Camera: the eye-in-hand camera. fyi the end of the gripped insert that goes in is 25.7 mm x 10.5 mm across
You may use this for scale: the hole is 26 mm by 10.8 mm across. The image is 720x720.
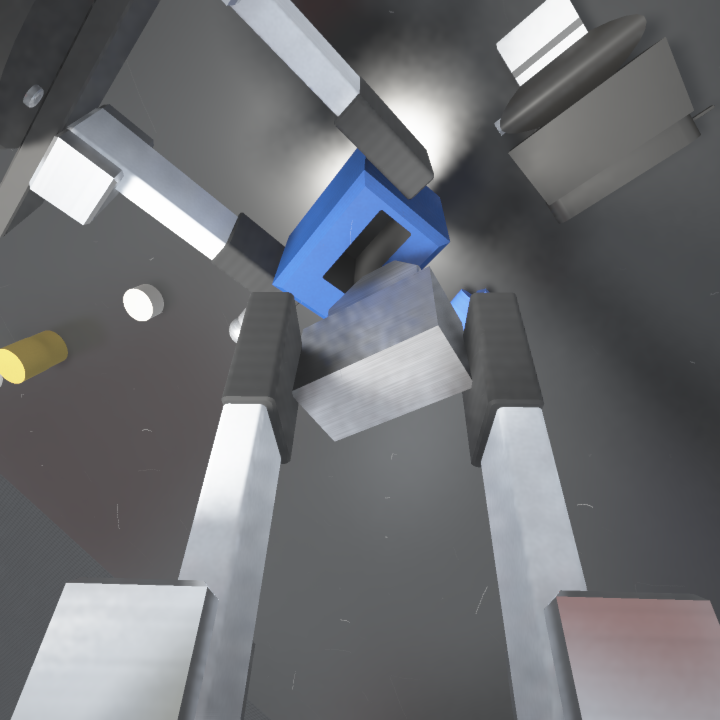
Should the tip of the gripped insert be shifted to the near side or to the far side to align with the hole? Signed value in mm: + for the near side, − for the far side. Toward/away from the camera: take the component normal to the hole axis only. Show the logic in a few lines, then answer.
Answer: Tip at (381, 274), hole at (365, 256)
Gap along the axis ≈ 2.8 mm
Pushed straight in, it lands at (381, 269)
Its miss has a component of 12.8 px to the far side
Scale that way ≈ 3.27 px/mm
Offset = 12.8 / 3.27 = 3.9 mm
Answer: +3.9
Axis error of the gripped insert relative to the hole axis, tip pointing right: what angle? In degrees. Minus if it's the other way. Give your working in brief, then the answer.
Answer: Tip at (381, 274)
30 mm back along its center line: (381, 340)
If it were straight, that would be at (381, 340)
The difference has a component of 0.0 px left
At about 4.41 px/mm, that's 0.0 / 4.41 = 0.0 mm
Its tail end leans asin(0.0 / 30) = 0° that way
Answer: 0
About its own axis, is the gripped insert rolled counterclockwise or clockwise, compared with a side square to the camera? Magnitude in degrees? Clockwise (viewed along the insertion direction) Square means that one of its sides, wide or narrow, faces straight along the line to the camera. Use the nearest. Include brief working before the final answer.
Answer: Across its tip, its midline runs from (365, 283) to (398, 266)
Square to the camera, that would run from (362, 274) to (401, 274)
So it's rolled about 30° counterclockwise
Answer: Counterclockwise, 30°
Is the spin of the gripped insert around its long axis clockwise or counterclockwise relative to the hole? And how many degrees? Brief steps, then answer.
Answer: Across its tip, its midline runs from (365, 283) to (398, 266)
Matched to the hole, that would run from (369, 287) to (394, 261)
So it's rolled about 20° clockwise
Answer: Clockwise, 20°
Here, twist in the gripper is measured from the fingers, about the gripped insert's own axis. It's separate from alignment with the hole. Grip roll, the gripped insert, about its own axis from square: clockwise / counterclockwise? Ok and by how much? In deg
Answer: Counterclockwise, 30°
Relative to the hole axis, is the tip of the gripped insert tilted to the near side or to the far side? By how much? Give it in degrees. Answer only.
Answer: 0°
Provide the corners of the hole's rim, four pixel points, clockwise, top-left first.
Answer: (381, 208), (412, 234), (351, 298), (321, 277)
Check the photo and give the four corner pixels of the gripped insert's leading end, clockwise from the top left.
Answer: (361, 277), (394, 259), (402, 272), (369, 289)
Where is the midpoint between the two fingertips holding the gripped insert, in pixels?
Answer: (381, 329)
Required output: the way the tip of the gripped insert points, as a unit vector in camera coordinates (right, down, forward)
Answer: [0.04, -0.63, 0.78]
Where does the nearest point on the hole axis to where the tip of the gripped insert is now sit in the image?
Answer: (365, 261)
